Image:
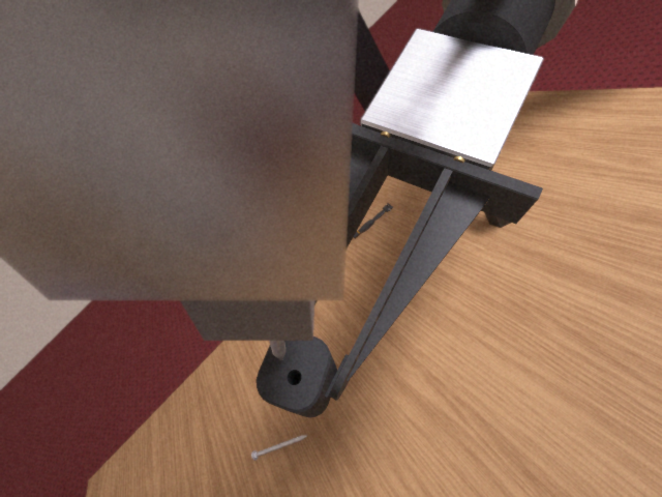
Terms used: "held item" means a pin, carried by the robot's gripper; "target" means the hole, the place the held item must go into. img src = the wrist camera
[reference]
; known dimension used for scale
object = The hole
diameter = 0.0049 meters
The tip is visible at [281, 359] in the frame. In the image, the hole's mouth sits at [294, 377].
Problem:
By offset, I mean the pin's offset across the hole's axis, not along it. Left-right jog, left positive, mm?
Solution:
-4.6 mm

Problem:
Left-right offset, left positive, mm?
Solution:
4.6 mm

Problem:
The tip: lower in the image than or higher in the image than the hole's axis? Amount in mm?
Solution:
higher, 5.7 mm

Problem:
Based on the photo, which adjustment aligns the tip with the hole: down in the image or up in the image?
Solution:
down

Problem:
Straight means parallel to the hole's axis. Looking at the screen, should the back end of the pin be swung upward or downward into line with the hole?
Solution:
downward

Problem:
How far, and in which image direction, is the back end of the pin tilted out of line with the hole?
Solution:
5.4° to the right

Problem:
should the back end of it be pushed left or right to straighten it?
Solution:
left
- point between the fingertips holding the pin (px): [270, 276]
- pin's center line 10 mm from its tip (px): [278, 346]
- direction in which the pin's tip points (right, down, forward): [0.00, 0.67, 0.74]
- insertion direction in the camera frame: [0.10, 0.49, 0.86]
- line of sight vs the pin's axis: 25.0 degrees

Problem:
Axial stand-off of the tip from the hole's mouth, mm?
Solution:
Unclear from nearly end-on: about 0 to 5 mm. A side view would settle it.
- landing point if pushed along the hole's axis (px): [282, 359]
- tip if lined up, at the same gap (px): [294, 377]
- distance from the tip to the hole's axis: 7.3 mm
